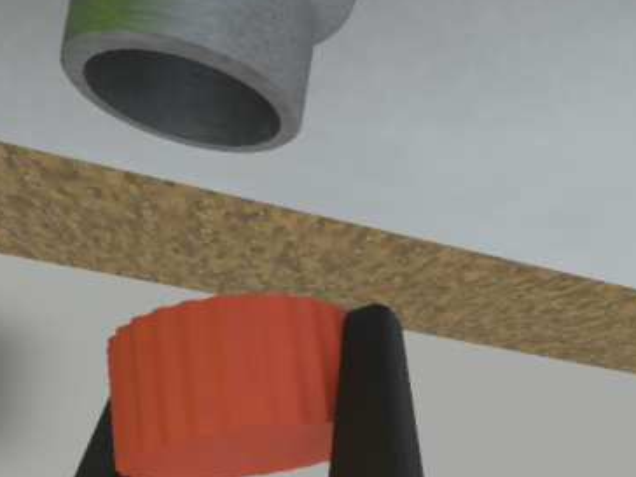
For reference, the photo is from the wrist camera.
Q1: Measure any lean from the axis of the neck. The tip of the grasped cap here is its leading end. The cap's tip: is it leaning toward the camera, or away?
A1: away
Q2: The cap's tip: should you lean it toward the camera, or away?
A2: toward
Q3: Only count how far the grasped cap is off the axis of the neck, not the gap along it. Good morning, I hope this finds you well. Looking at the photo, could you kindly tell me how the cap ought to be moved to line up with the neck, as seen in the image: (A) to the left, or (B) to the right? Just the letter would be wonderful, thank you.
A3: A
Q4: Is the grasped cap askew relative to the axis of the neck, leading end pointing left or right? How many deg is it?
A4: 13.5 degrees left
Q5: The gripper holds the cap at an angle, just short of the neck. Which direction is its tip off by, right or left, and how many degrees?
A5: Left, 13.5 degrees
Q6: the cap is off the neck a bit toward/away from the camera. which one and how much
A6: away, 11.7 mm
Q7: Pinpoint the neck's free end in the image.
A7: (186, 103)
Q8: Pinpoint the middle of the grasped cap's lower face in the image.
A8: (238, 342)
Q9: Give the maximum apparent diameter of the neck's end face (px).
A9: 240
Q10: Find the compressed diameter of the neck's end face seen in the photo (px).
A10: 92
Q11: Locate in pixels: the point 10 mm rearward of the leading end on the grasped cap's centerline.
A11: (247, 413)
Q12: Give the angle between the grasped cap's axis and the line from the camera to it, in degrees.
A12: 70.1
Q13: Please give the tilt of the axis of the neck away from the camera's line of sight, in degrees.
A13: 66.8
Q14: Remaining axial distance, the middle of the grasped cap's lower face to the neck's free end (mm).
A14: 25.4 mm
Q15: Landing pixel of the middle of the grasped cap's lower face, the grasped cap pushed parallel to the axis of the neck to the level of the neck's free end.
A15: (266, 161)
